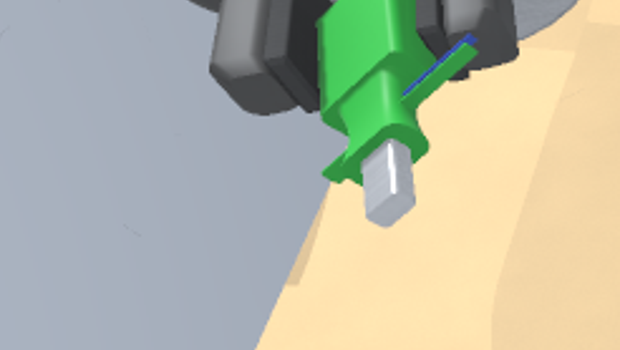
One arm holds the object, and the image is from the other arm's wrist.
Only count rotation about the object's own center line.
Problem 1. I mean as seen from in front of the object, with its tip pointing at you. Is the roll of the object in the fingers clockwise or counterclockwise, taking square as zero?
counterclockwise

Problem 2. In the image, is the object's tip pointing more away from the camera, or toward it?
toward

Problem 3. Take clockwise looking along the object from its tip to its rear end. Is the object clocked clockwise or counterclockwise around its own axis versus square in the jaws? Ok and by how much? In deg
counterclockwise, 26.2°

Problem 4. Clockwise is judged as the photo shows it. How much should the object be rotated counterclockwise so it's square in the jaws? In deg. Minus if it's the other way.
-26.2
